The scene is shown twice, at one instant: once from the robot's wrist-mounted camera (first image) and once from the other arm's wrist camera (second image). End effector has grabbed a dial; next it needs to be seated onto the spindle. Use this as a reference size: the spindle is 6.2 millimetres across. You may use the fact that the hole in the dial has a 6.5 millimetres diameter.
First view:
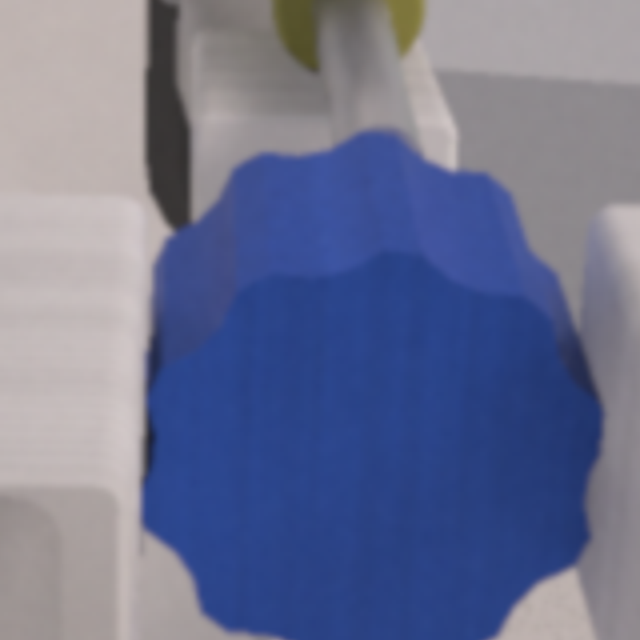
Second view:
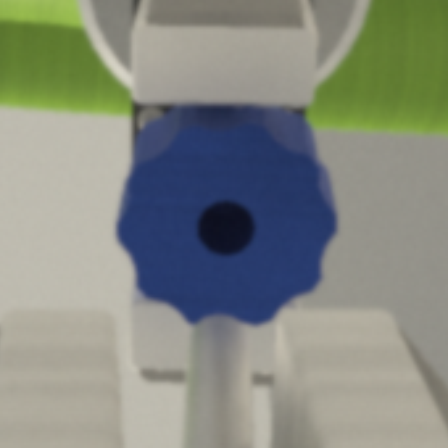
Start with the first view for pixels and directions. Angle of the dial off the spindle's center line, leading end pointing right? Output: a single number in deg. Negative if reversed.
0
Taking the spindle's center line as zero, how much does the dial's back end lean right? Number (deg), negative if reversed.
0
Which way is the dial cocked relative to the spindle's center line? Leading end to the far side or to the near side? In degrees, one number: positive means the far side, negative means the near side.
0
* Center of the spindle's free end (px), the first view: (380, 168)
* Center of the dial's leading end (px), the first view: (352, 329)
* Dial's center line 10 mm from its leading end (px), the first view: (363, 406)
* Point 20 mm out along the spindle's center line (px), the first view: (403, 286)
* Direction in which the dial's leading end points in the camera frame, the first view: [-0.01, -0.38, 0.93]
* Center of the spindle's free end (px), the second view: (219, 344)
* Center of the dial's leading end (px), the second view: (225, 228)
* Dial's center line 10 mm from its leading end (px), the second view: (226, 201)
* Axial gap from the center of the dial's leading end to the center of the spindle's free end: 25 mm
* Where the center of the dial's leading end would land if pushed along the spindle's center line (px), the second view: (225, 311)
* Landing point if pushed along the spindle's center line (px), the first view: (330, 173)
